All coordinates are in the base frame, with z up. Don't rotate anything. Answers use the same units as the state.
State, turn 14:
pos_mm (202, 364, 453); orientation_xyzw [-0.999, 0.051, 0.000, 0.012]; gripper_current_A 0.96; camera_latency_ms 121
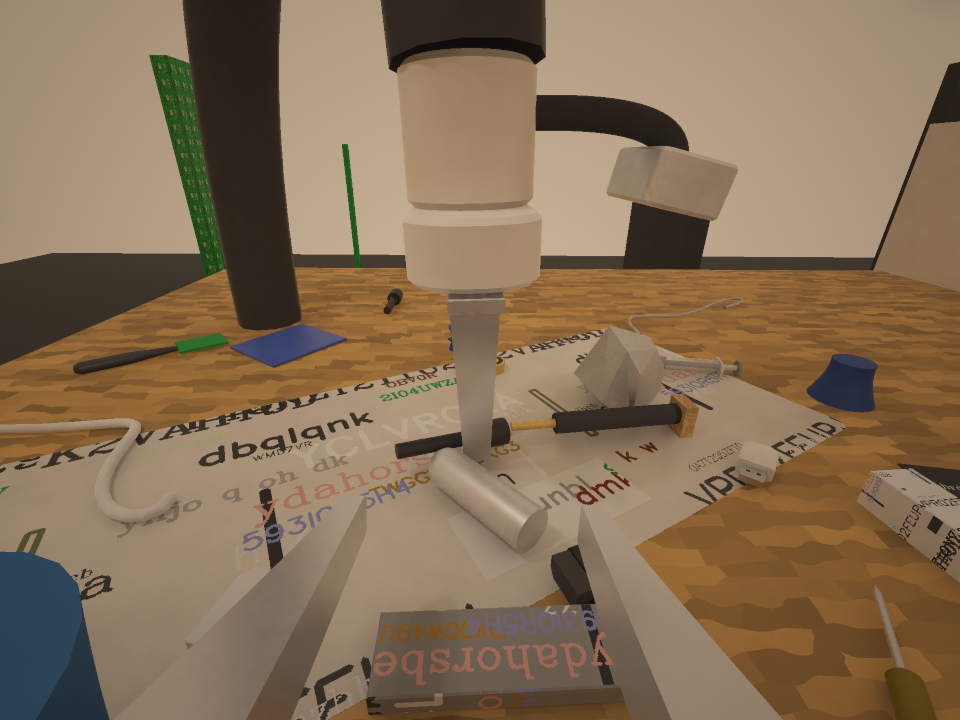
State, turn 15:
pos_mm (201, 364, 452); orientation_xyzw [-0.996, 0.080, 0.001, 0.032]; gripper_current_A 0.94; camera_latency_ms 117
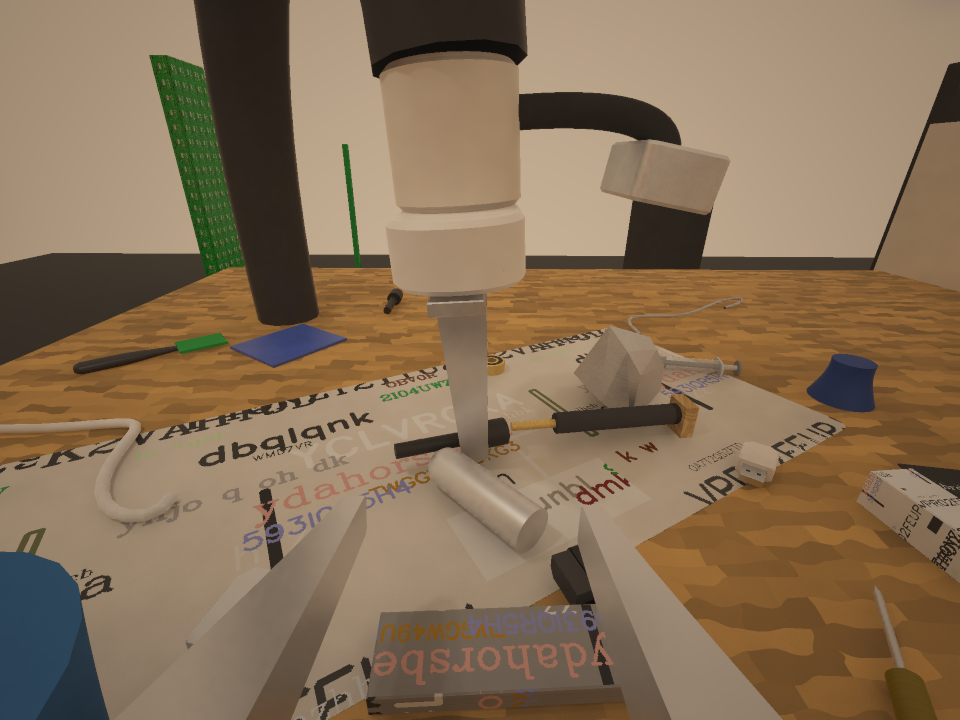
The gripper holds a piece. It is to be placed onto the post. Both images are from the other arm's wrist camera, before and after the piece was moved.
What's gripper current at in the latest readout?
0.94 A
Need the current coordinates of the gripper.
(201, 364, 452)
